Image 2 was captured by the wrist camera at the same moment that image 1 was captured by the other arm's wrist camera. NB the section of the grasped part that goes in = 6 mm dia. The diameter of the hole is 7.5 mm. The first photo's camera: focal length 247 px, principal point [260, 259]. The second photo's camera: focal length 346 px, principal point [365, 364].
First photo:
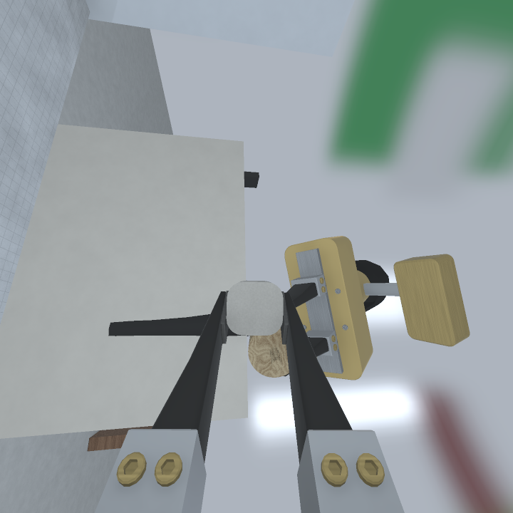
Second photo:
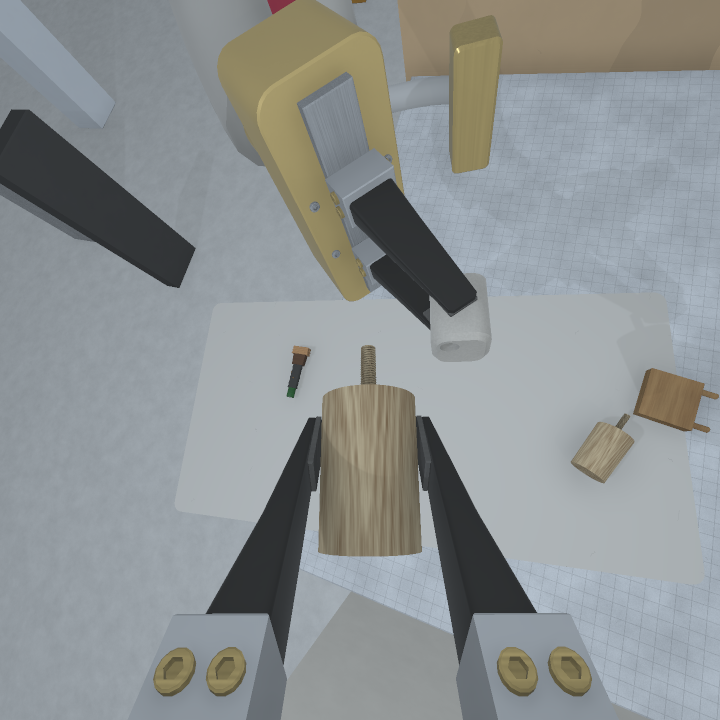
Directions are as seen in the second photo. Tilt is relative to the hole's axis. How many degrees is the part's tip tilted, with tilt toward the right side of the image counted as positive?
-3°
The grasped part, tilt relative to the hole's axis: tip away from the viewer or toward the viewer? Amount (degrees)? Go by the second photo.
0°
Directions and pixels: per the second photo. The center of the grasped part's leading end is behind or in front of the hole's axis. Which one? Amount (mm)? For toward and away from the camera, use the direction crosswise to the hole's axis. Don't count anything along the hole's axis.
4.5 mm in front
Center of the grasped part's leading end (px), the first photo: [277, 365]
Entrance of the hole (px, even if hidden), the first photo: [263, 309]
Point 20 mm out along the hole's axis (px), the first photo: [262, 305]
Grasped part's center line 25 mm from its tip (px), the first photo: [273, 349]
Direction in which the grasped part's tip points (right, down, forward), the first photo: [0.02, 0.00, -1.00]
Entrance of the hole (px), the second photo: [449, 347]
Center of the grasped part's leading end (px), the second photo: [368, 347]
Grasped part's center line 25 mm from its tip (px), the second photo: [368, 409]
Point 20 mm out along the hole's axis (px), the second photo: [451, 395]
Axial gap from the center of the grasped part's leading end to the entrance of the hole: 2.4 mm
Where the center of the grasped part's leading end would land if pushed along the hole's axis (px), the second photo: [368, 342]
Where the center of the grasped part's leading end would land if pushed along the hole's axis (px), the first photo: [277, 367]
